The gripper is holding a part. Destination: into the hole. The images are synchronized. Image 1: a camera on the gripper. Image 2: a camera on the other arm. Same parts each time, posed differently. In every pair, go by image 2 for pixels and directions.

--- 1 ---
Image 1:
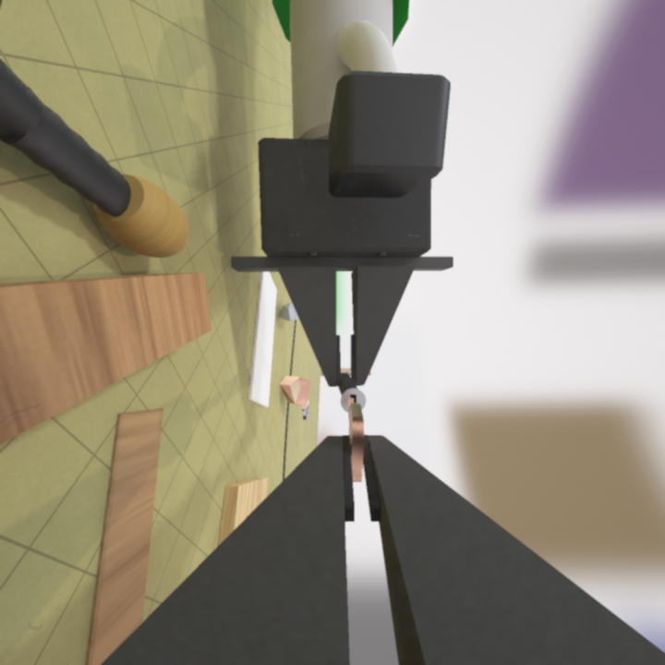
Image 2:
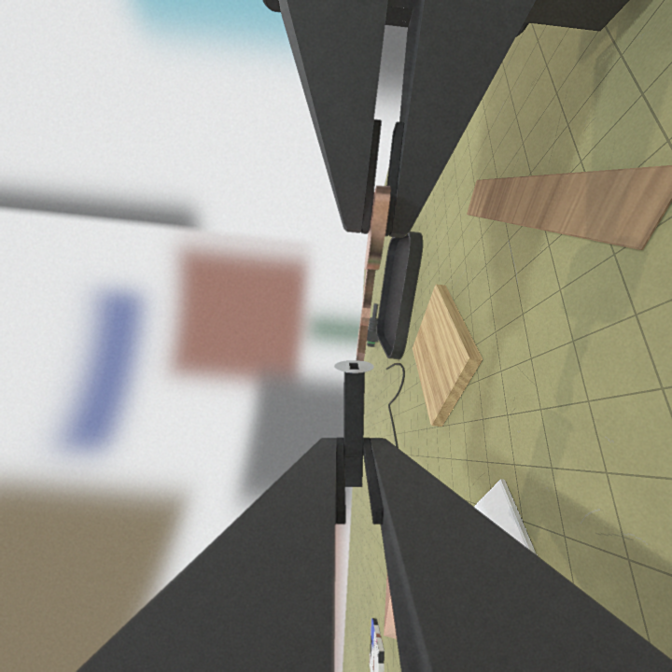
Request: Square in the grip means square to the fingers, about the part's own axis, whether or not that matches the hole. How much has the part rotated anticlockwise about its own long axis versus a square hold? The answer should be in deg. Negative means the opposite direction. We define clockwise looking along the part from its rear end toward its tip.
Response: -3
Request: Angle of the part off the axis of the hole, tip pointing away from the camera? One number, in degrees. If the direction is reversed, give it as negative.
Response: -1
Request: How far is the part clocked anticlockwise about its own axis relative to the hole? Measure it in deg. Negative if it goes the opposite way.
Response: -3

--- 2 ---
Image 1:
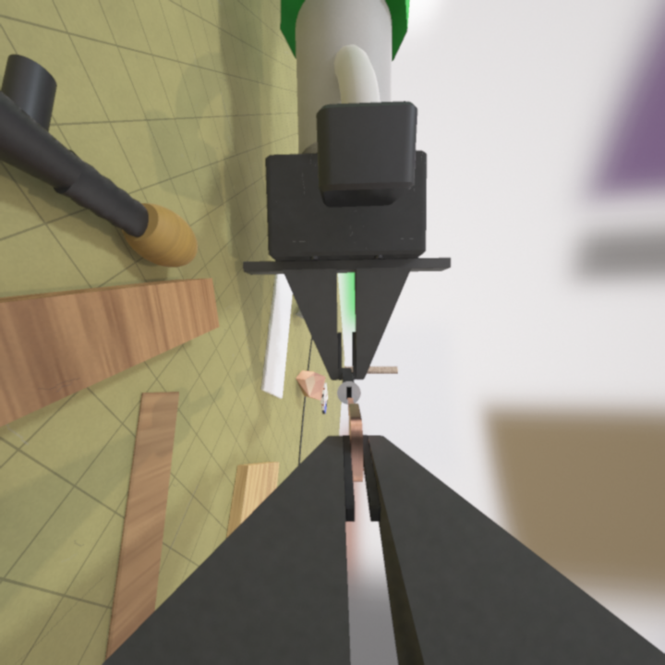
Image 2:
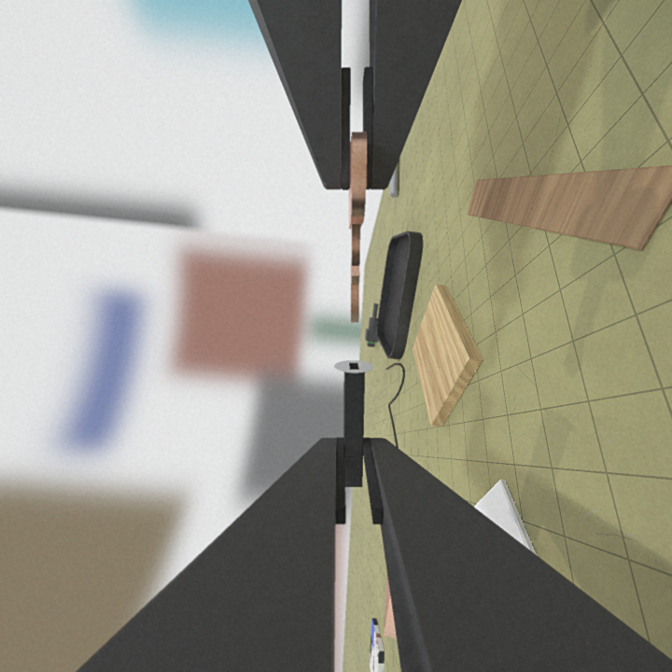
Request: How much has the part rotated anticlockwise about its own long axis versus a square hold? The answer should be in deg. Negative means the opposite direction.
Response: 0
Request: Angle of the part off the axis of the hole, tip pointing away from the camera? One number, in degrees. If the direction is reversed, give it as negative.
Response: 0
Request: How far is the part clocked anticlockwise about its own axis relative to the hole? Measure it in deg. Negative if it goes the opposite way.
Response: 0

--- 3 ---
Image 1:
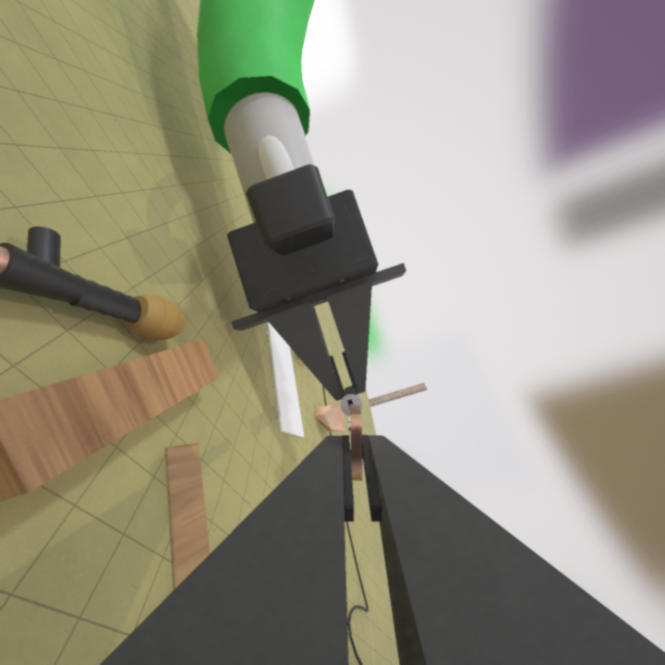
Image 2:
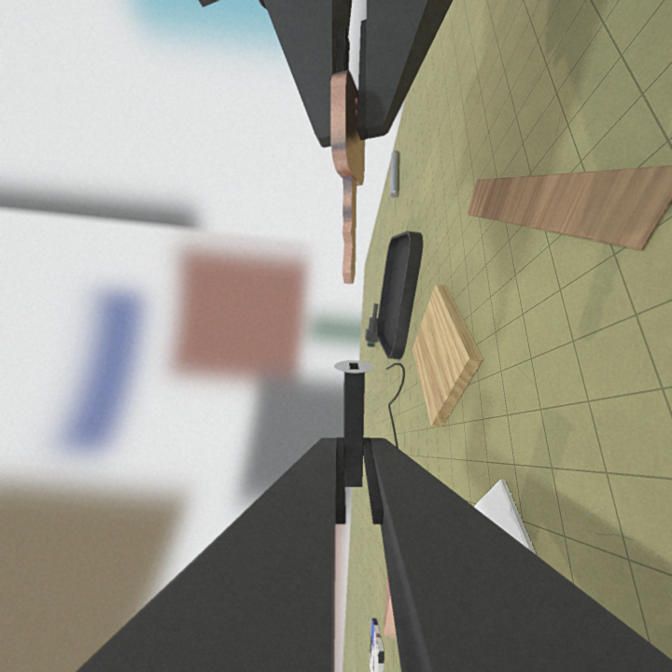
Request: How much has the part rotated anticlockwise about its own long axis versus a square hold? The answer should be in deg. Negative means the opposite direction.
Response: 0
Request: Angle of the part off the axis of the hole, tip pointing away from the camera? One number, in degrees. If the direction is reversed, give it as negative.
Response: 0
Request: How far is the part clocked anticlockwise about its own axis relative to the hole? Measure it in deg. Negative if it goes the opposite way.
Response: -18

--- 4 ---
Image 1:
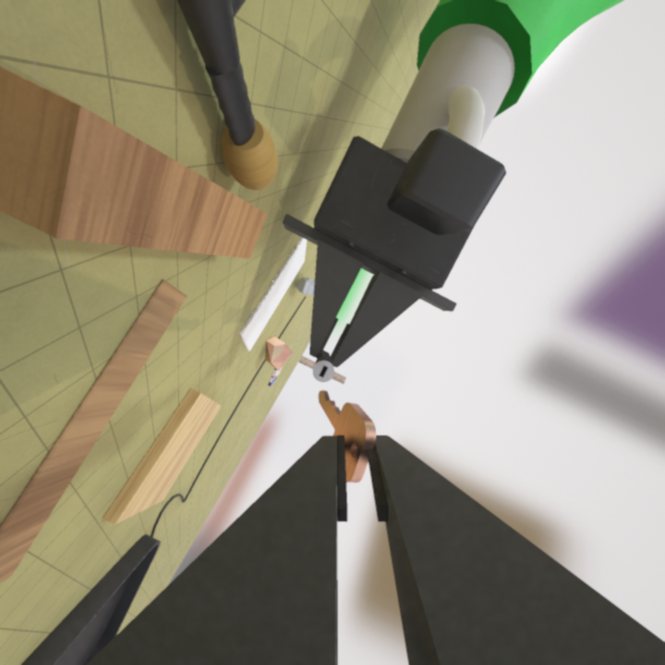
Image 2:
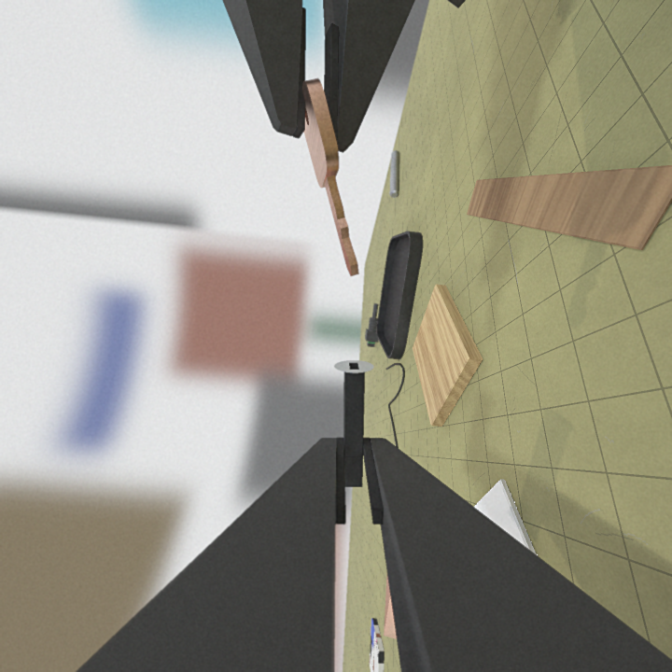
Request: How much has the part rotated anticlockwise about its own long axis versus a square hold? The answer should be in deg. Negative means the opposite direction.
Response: -19
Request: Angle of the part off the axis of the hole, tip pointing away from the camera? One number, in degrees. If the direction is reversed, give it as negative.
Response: +2
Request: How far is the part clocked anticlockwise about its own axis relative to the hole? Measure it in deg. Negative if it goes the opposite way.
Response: +10

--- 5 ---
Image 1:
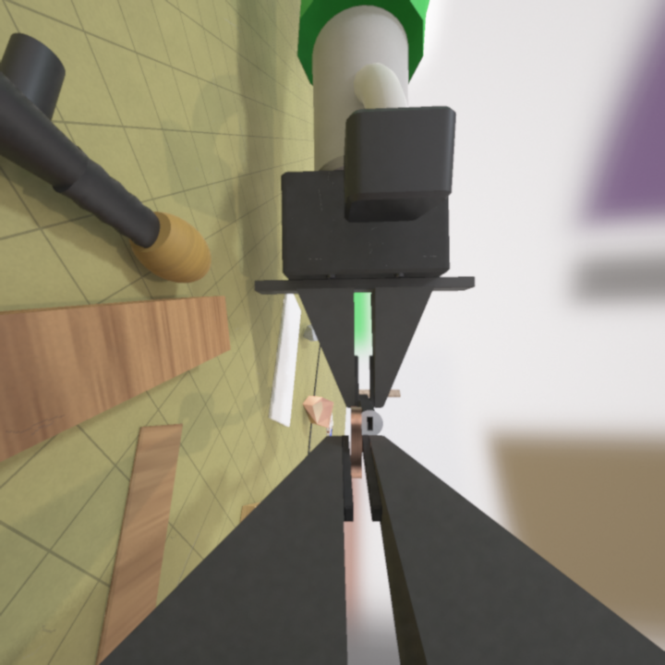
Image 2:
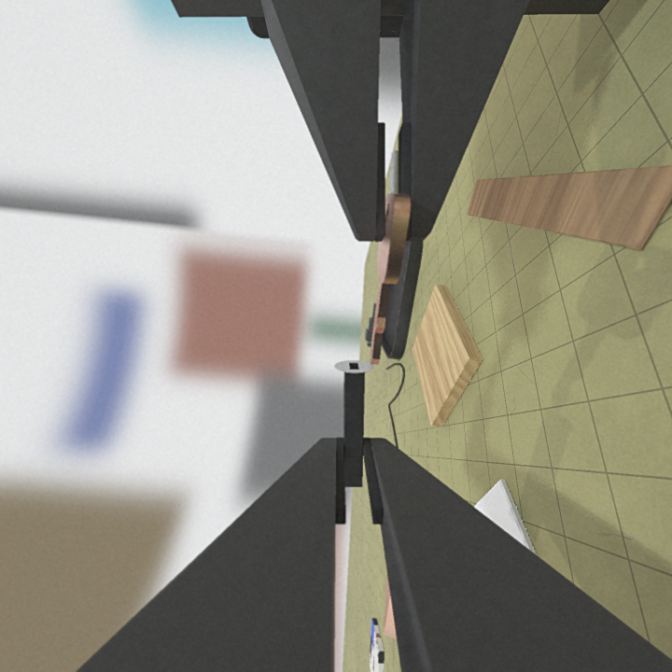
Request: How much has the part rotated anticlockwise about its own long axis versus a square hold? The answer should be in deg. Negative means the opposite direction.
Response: -1
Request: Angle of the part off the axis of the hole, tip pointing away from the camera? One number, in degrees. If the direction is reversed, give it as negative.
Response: +13
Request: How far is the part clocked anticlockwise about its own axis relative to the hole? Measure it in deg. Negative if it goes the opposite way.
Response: -1
